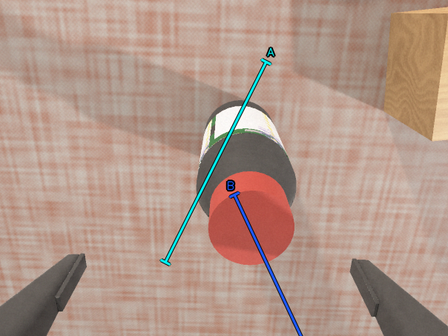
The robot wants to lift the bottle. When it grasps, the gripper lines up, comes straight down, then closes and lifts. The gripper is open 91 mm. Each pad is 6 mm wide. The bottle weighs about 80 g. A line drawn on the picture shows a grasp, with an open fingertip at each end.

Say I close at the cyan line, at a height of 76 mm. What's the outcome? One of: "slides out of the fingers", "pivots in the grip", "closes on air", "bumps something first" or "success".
slides out of the fingers
